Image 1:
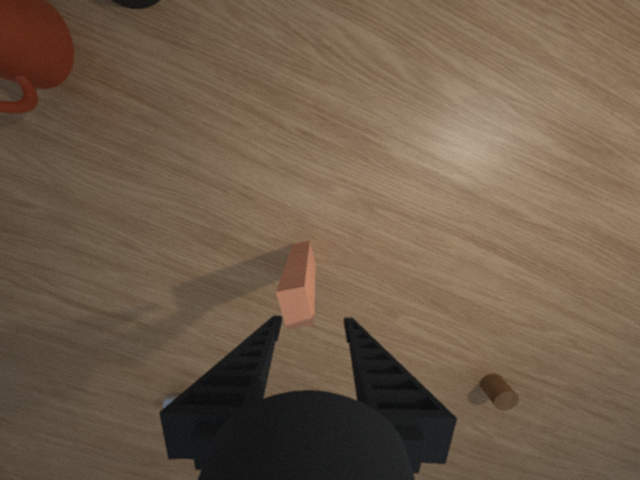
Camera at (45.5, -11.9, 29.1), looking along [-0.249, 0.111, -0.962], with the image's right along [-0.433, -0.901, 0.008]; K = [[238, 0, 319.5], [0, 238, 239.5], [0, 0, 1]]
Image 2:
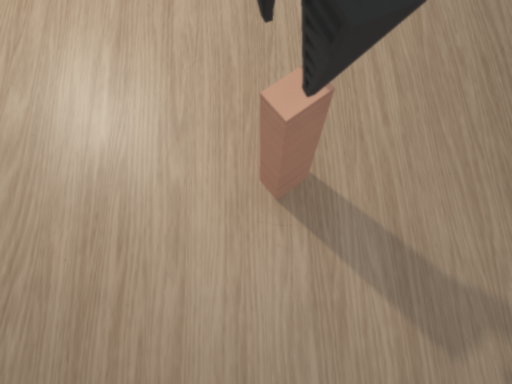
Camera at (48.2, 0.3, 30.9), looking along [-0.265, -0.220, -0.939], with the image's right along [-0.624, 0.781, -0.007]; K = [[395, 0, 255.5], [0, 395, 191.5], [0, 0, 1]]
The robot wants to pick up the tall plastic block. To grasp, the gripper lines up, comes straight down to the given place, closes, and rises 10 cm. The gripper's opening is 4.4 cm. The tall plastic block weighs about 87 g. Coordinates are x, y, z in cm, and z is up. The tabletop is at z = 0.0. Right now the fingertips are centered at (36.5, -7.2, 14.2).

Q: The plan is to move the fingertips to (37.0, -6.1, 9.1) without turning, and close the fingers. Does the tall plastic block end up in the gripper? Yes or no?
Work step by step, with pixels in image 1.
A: Open fingertips: (276, 286) and (324, 287)
Their height above the table: 9.1 cm
Way in: clear.
The fingers overlap it by 3.6 cm from their tips.
Width at the pads: 2.3 cm
Once gripped, the pads press on it about 10° from head-on.
Weight: about 87 g
Center of mass: (300, 274), 0.0 cm horizontally from the middle of where it's gripped
The pads can hold that.
Answer: Yes

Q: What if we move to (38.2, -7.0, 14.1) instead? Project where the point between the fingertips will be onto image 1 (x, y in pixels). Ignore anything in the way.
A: (300, 300)

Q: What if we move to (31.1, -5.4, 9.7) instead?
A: (321, 342)
